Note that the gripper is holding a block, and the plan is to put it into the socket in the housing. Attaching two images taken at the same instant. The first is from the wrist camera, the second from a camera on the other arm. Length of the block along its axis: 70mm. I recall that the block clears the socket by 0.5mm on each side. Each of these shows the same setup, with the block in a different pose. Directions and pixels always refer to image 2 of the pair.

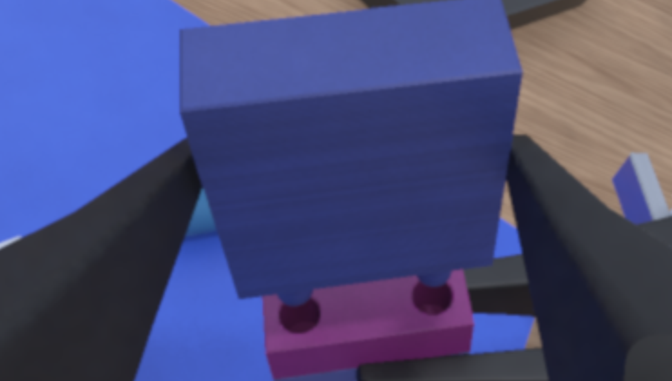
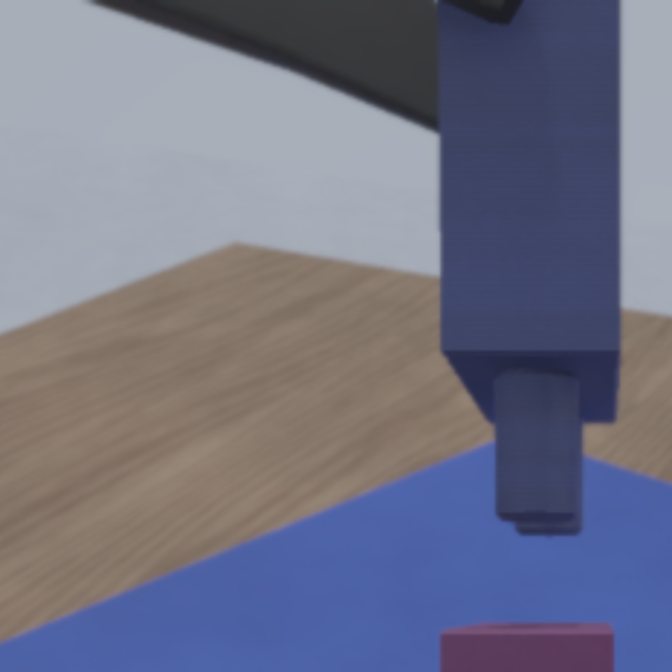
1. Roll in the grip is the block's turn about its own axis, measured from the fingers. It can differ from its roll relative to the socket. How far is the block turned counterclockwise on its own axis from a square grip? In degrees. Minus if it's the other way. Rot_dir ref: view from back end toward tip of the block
8
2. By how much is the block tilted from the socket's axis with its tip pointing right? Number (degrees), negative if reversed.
0
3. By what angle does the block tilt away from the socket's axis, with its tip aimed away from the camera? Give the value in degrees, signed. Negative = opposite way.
0
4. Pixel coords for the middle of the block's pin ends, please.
(543, 528)

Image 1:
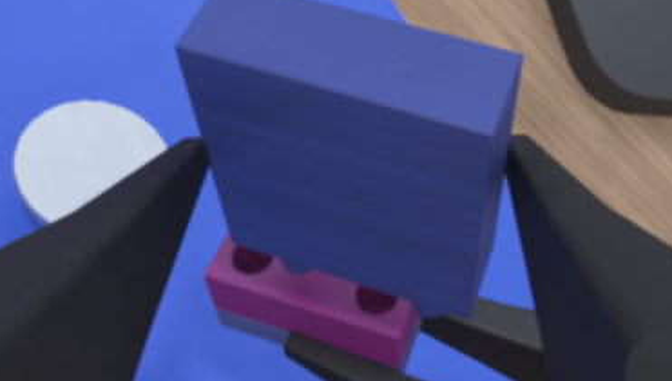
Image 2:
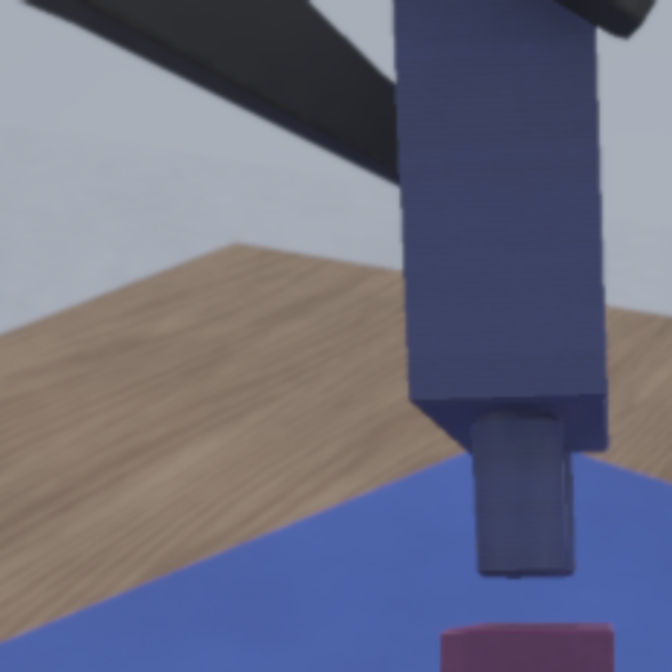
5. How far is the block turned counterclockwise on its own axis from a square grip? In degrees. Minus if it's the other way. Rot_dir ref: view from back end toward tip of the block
-20
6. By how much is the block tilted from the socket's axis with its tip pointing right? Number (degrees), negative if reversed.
2
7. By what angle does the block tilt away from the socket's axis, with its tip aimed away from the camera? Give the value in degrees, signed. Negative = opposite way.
1
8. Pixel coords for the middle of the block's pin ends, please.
(531, 577)

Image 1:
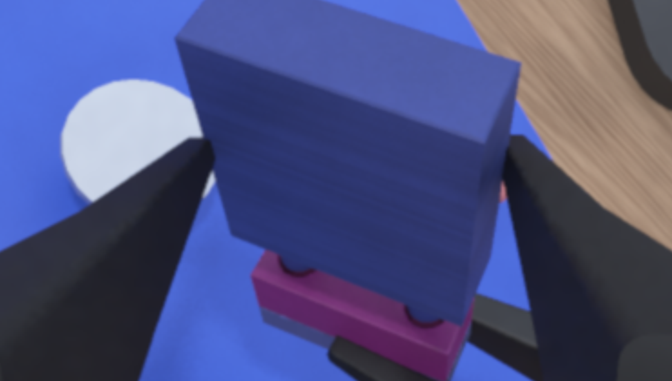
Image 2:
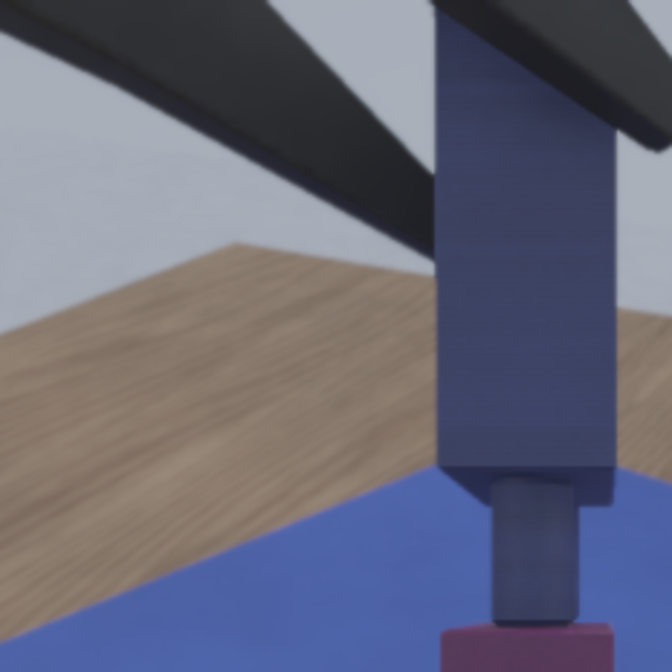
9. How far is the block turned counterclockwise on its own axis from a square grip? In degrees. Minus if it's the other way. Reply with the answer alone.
-24
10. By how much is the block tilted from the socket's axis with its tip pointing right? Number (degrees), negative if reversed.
0
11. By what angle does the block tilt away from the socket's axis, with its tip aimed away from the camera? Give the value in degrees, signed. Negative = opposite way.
0
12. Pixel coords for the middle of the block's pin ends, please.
(539, 624)
